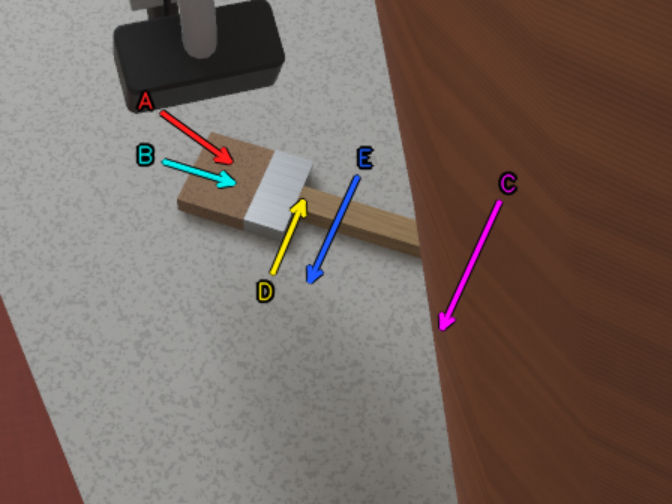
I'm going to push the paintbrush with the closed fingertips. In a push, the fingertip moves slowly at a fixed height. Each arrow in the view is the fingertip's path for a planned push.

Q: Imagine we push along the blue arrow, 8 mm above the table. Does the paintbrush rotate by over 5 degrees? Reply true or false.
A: true
